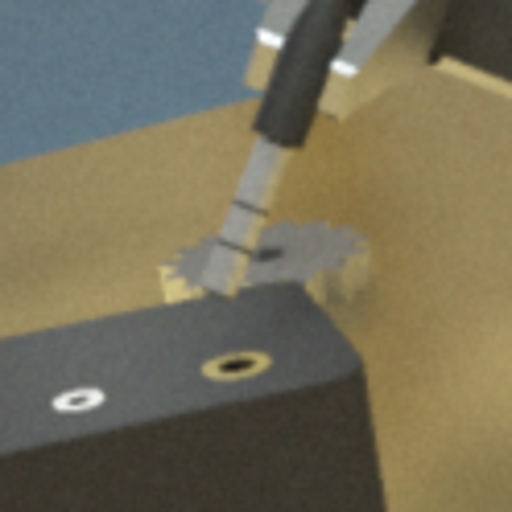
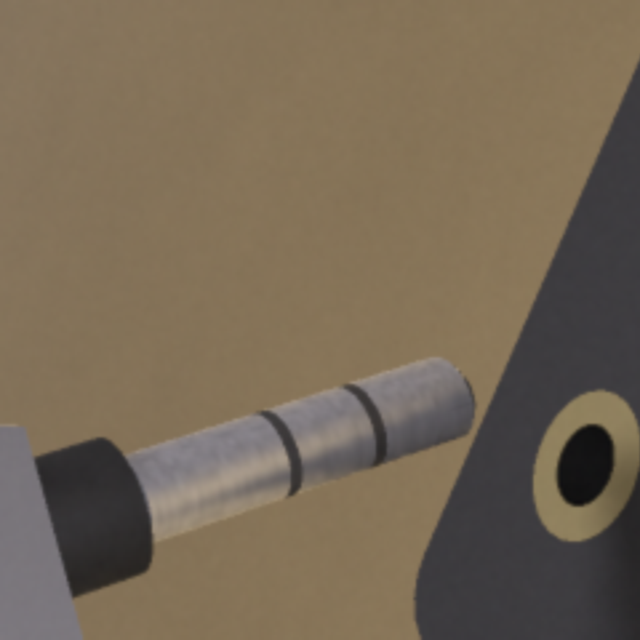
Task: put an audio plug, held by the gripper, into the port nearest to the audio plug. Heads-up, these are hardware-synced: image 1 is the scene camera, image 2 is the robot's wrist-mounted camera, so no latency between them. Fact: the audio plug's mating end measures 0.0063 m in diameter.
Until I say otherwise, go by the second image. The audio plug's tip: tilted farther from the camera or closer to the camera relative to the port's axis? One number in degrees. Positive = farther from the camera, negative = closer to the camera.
9
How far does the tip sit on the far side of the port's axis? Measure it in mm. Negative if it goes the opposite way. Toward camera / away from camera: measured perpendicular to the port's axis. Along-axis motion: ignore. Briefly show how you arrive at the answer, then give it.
The second image: tip at (456, 393), port at (585, 465)
The first image: tip at (215, 296), port at (236, 365)
Let g be the gap along the axis, d the offset away from the second image's camera, and s the offset downward in the second image
s ≈ -1.2 mm
In the second image it looks 10.4 mm out along the axis: 0.8 g + 0.6 d = 10.4
In the first image it looks 12.9 mm out along the axis: 0.94 g - 0.34 d + 0.09 s = 12.9
Solving: g = 13.6 mm, d = -0.8 mm
Answer: -0.8
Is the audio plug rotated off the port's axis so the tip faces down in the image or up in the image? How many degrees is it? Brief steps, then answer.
Tip at (456, 393)
30 mm back along its center line: (118, 505)
If it were straight, that would be at (122, 252)
The difference has a component of 232.0 px down in the image
At about 13.89 px/mm, that's 232.0 / 13.89 = 16.7 mm
Its tail end leans asin(16.7 / 30) = 34° that way, so its tip points up in the image
Answer: Up, 34°
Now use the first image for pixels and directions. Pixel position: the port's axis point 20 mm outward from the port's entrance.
(217, 262)
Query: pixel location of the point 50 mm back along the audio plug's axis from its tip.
(316, 36)
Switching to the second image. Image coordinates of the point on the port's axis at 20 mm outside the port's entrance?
(376, 377)
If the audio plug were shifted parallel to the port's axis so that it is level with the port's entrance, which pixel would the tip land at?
(597, 453)
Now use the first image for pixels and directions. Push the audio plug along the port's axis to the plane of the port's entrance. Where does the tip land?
(228, 366)
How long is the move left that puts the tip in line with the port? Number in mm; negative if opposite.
-1.4
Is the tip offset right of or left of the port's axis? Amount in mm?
Left, 1.4 mm
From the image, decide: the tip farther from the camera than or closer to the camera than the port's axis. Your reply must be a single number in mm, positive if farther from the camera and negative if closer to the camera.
0.5
